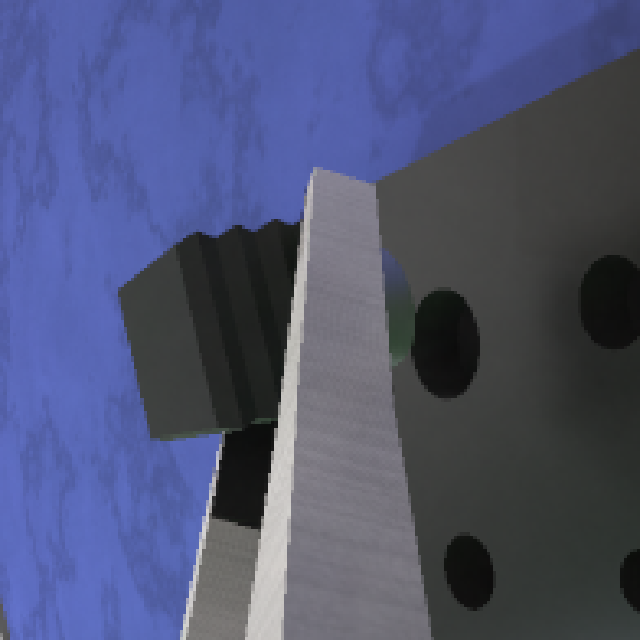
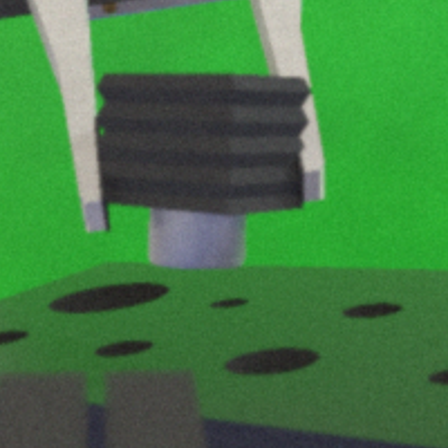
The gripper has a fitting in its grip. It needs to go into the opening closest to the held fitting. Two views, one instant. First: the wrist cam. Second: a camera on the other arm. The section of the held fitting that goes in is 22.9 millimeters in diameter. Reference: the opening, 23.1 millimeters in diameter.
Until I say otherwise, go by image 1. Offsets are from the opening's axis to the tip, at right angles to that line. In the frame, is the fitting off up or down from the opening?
up

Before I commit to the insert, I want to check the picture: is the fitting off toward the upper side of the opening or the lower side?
It's off toward the upper side in the picture.

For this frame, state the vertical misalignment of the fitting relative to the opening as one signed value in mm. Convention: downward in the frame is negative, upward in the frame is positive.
+8 mm

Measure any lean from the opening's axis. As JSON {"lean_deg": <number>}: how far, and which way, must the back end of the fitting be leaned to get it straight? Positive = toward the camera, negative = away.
{"lean_deg": 4}

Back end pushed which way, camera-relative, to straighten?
Toward the camera.

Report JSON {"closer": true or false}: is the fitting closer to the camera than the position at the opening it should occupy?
{"closer": true}

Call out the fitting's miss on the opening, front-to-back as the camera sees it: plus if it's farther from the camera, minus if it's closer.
-14 mm

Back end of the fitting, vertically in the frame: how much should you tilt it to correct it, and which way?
9°, up

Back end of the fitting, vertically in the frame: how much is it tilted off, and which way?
9°, down
